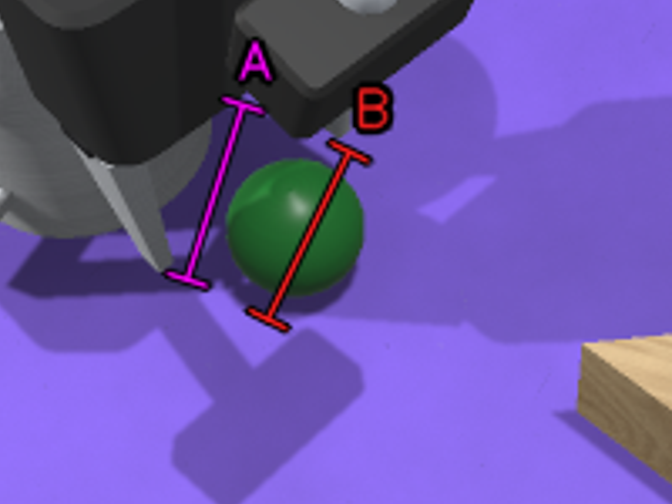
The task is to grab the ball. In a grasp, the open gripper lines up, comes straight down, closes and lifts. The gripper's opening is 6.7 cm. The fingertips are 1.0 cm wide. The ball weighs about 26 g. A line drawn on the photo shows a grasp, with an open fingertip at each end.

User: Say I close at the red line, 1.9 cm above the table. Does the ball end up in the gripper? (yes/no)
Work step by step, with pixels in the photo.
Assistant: Open fingertips: [267, 319] and [349, 152]
Way in: clear.
The fingers overlap it by 2.5 cm from their tips.
Width at the pads: 4.3 cm
Once gripped, the pads press on it head-on.
Weight: about 26 g
Center of mass: [296, 227], 0.4 cm horizontally from the middle of where it's gripped
The pads can hold that.
Answer: yes
